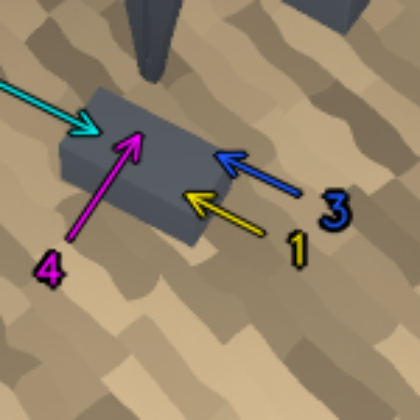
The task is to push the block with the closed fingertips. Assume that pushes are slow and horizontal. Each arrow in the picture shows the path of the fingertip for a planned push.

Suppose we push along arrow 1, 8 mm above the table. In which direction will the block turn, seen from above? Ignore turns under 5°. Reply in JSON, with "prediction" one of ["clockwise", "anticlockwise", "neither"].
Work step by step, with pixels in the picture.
The push goes from (262, 233) to (188, 195).
In the picture, it goes mostly left.
The center of mass is at (146, 166). Projected to the push's height, it's at (146, 173).
The push's line passes through the center of mass.
Pushing left, through the center of mass, slides it with almost no turn.
Answer: {"prediction": "neither"}
